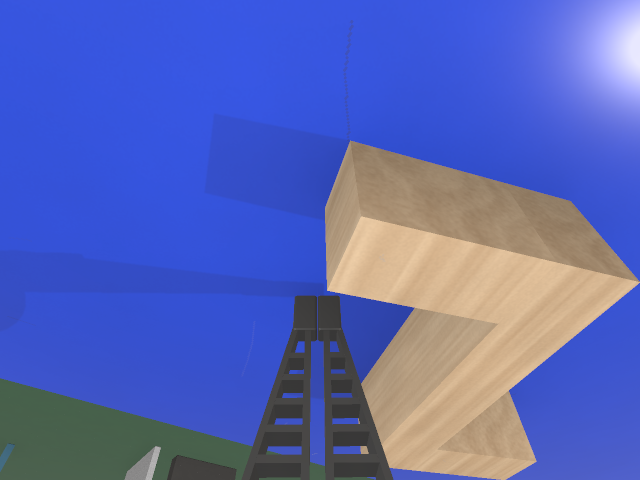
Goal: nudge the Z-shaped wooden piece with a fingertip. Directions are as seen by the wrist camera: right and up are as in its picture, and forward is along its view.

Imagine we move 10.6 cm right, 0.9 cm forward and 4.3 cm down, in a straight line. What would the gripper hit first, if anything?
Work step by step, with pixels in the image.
Path of the gripper's tip: (317, 301) to (588, 408)
Height above the table: 0.5 cm to 2.8 cm
After 3.0 cm, a finger hits the Z-shaped wooden piece at (430, 394).
Answer: The Z-shaped wooden piece

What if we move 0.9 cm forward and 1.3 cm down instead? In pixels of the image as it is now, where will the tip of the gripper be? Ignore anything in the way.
(318, 330)

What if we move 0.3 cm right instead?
(324, 301)
